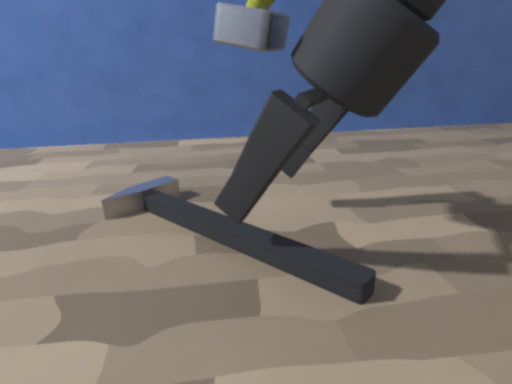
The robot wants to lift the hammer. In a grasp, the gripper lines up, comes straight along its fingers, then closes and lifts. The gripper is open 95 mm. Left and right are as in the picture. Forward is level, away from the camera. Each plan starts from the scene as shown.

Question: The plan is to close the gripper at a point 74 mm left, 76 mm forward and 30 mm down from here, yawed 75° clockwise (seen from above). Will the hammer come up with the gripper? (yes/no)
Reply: no

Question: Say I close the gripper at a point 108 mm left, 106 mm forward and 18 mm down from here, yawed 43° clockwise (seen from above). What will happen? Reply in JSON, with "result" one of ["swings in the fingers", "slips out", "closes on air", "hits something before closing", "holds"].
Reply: {"result": "slips out"}

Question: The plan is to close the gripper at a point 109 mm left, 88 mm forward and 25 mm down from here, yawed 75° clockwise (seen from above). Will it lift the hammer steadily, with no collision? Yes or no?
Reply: Yes

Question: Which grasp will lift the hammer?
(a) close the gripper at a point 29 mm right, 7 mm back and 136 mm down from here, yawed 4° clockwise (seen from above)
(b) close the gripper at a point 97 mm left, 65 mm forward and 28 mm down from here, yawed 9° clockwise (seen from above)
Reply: (b)

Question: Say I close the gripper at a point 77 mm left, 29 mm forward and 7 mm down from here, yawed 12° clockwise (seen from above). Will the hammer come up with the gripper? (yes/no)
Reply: no

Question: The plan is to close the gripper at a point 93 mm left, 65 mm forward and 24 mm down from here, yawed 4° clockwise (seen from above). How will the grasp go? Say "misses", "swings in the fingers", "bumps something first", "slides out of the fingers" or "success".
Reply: success

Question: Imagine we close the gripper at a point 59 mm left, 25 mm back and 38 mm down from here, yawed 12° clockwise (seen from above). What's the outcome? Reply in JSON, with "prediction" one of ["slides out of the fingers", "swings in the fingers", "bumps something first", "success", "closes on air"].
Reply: {"prediction": "bumps something first"}

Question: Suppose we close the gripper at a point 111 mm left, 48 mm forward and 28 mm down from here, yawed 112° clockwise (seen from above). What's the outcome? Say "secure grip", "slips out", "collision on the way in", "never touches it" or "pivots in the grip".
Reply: secure grip

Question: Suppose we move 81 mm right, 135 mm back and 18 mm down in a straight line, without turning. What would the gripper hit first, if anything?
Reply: Nothing

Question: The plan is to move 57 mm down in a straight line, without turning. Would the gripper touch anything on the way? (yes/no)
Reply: yes

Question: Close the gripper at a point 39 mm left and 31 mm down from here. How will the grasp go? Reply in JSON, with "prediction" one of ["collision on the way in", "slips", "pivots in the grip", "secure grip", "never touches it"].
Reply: {"prediction": "pivots in the grip"}

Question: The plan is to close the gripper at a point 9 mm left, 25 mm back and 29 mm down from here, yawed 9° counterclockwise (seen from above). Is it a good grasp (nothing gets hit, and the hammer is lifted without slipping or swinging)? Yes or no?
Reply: No
